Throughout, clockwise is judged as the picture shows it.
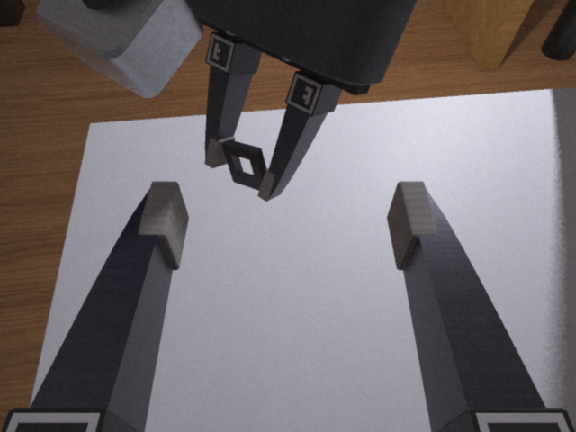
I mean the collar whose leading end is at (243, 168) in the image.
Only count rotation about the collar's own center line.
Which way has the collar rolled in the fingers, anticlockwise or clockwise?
Anticlockwise
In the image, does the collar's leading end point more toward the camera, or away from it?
Toward
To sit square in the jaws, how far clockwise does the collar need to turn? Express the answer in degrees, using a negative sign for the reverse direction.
19
